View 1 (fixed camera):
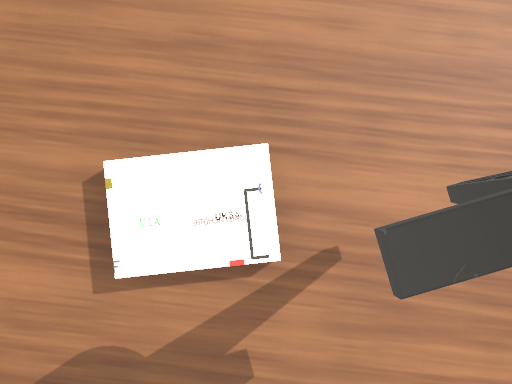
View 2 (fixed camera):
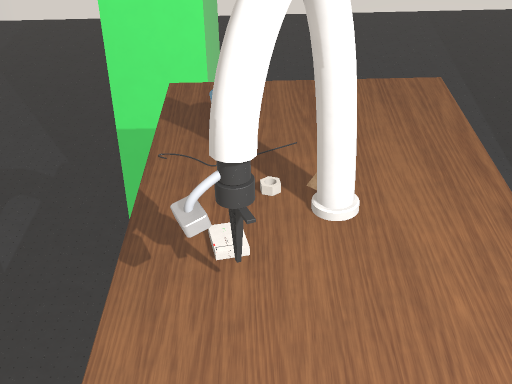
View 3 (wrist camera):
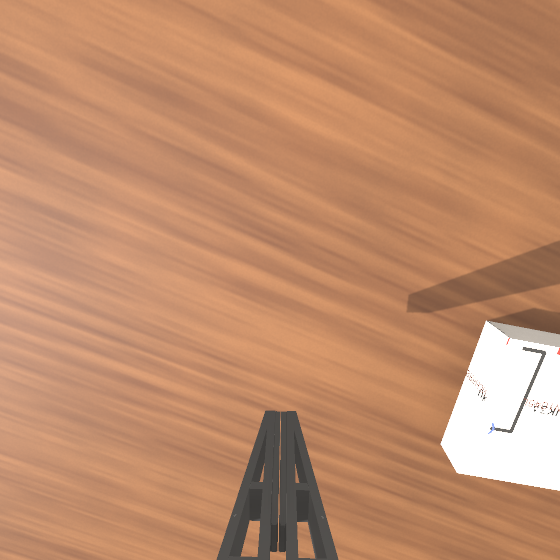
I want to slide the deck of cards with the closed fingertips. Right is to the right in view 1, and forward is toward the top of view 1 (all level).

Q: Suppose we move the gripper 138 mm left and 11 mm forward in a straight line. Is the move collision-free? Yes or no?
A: Yes
